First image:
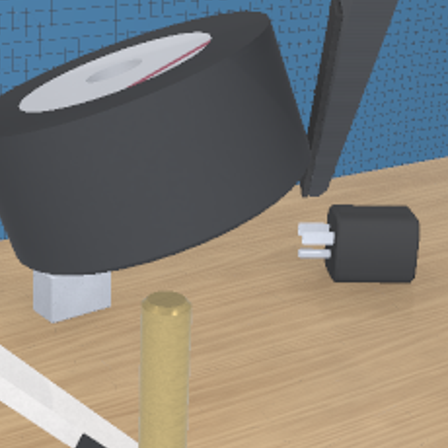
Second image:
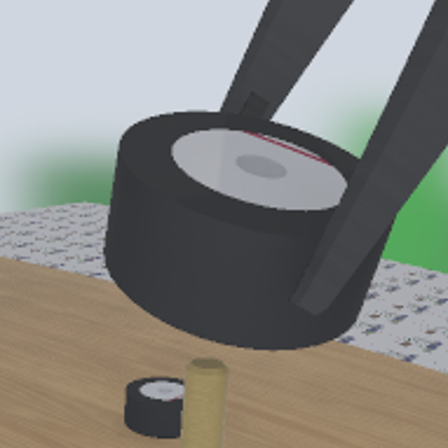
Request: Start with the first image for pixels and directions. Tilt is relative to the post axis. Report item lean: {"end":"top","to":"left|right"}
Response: {"end":"top","to":"left"}
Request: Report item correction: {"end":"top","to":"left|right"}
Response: {"end":"top","to":"right"}
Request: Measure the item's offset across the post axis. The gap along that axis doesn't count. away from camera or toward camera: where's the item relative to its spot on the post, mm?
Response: toward camera, 3.3 mm
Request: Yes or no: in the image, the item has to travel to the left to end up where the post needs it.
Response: No
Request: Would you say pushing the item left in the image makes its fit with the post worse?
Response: Yes
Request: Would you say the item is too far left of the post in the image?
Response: Yes
